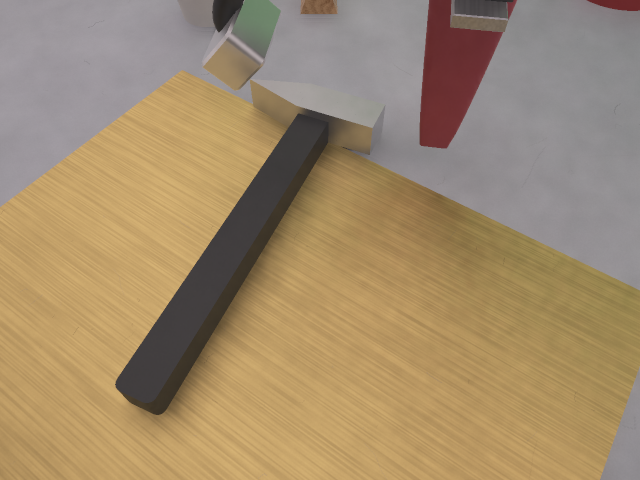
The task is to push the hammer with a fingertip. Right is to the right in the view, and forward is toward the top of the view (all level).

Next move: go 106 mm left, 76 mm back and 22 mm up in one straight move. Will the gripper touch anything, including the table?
No.
